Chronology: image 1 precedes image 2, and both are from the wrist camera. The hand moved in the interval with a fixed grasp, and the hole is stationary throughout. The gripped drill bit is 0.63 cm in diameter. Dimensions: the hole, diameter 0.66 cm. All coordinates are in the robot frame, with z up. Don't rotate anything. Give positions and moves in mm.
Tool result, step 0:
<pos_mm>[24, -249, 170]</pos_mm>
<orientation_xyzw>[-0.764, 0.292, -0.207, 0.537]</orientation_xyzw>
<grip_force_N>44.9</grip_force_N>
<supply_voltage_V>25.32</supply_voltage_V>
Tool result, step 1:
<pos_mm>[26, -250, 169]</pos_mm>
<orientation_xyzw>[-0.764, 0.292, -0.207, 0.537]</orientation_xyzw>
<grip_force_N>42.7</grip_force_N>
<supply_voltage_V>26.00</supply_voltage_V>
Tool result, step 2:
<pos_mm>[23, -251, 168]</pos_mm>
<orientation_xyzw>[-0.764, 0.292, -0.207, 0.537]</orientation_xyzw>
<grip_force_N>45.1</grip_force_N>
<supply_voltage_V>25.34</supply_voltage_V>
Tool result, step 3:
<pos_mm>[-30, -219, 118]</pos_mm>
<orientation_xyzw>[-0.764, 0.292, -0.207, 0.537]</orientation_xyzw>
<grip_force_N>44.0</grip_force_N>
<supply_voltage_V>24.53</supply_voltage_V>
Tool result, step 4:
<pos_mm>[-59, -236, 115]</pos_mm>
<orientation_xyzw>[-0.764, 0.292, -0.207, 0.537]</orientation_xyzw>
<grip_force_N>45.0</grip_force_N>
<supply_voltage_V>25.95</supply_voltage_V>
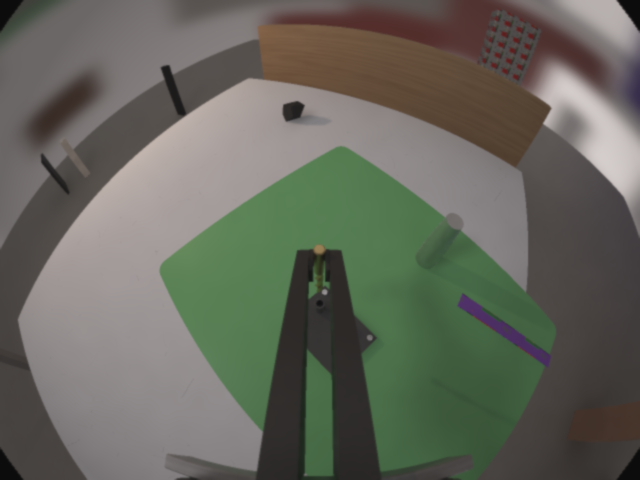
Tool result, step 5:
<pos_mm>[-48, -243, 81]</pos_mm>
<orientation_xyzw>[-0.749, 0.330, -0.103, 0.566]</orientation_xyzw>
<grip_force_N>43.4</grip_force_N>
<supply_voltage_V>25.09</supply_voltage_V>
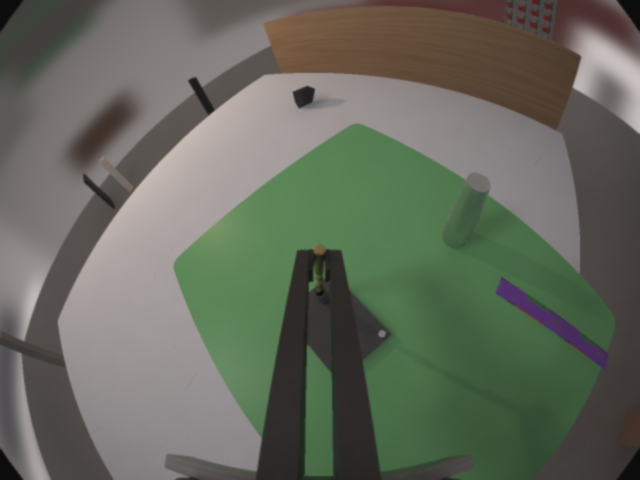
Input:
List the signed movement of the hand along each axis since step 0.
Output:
[-72, 6, -89]
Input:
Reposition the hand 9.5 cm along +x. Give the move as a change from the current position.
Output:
[95, 0, 0]
